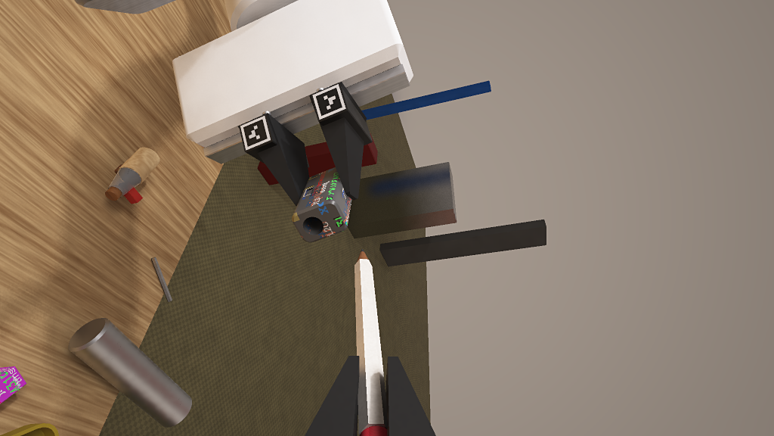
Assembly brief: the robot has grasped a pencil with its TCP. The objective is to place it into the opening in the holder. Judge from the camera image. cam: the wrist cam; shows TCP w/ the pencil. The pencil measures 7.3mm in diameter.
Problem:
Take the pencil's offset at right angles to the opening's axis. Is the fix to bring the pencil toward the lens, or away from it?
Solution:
Away from the lens, 6.1 mm.
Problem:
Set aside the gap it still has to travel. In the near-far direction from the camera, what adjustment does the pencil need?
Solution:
Move it farther from the camera.
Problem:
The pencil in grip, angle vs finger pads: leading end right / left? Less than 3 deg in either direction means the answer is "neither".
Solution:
left
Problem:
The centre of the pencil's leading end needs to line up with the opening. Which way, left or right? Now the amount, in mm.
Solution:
left, 24.5 mm
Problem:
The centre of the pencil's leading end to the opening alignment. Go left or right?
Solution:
left
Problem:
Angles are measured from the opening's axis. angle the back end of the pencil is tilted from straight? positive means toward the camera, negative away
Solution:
+6°
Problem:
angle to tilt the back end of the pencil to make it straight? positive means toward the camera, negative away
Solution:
-6°
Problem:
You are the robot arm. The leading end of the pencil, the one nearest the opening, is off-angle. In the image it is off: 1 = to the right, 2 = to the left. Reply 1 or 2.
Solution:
2
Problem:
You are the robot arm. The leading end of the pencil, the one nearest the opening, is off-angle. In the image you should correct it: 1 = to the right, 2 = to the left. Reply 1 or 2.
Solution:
1
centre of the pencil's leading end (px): [362, 249]
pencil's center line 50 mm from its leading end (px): [366, 317]
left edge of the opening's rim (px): [302, 224]
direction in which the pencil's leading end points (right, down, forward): [-0.09, -0.37, 0.92]
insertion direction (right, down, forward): [-0.01, -0.45, 0.89]
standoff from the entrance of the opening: 22.9 mm
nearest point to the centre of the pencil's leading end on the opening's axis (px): [305, 250]
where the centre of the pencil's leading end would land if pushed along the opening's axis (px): [364, 225]
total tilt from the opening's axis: 7 deg
